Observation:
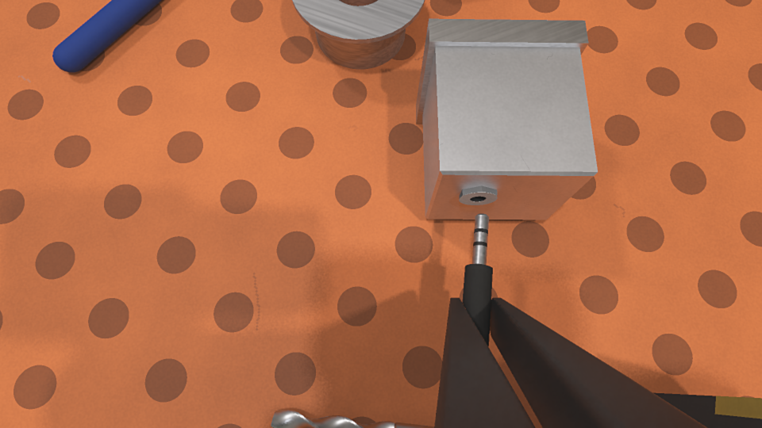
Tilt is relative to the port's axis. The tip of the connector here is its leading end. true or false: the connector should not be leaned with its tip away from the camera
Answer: true

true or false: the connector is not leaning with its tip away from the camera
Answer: false

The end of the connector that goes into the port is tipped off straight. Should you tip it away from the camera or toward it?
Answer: toward

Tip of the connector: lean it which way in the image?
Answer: Left

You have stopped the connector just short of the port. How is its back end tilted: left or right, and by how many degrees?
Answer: Left, 7°

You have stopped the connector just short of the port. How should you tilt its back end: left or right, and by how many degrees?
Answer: Right, 7°

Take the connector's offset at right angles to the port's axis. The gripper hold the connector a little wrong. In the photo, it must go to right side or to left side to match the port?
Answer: Left side

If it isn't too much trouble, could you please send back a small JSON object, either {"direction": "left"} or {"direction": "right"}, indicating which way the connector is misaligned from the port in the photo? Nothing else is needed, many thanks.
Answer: {"direction": "right"}

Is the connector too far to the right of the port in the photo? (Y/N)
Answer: Y
